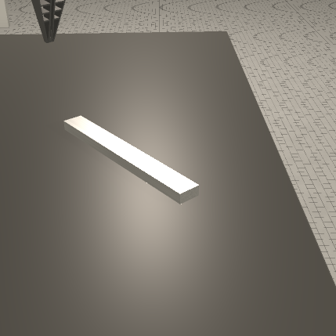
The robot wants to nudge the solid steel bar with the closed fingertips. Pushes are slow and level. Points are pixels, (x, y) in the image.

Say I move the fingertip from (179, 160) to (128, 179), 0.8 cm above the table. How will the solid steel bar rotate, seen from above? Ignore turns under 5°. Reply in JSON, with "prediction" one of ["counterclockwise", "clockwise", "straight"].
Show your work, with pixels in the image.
In the image, it goes mostly left.
The center of mass is at (123, 153).
The push's line passes below the center of mass.
Pushing left, below the center of mass, turns it clockwise.
Answer: {"prediction": "clockwise"}
